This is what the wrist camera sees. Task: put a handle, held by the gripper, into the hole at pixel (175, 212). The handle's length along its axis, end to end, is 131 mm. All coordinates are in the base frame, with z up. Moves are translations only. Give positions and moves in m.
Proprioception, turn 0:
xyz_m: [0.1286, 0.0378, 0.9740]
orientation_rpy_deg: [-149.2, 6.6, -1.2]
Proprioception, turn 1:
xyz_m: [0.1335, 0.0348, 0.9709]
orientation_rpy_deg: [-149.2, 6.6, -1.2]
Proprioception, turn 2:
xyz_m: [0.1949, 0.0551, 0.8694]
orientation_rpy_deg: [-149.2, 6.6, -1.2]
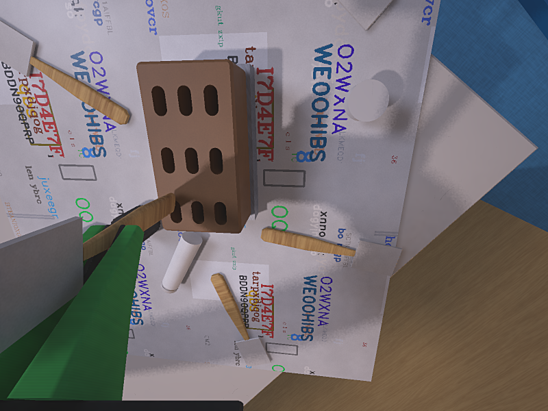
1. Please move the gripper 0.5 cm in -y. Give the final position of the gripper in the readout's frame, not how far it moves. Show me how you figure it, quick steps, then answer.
Now at [0.1949, 0.0551, 0.8694]
Move by [0.0000, -0.0050, 0.0000]
x: 0.1949 + 0.0000 = 0.1949
y: 0.0551 - 0.0050 = 0.0501
z: 0.8694 + 0.0000 = 0.8694
Answer: [0.1949, 0.0501, 0.8694]
